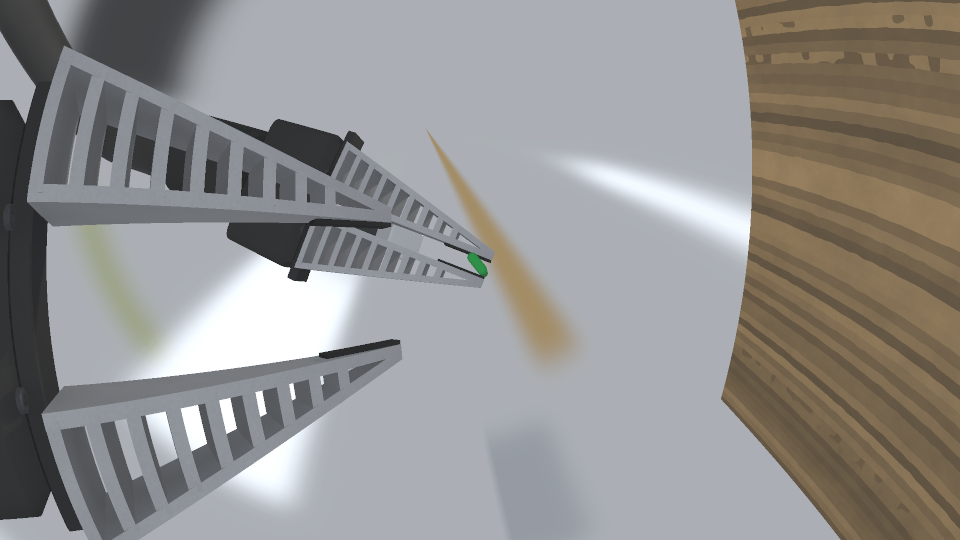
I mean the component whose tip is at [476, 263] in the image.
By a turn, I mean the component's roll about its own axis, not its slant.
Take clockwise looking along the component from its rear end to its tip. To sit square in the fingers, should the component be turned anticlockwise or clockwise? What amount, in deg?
30° clockwise
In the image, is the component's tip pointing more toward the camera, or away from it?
toward
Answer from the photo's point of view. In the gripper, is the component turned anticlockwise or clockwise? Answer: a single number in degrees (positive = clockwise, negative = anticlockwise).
30
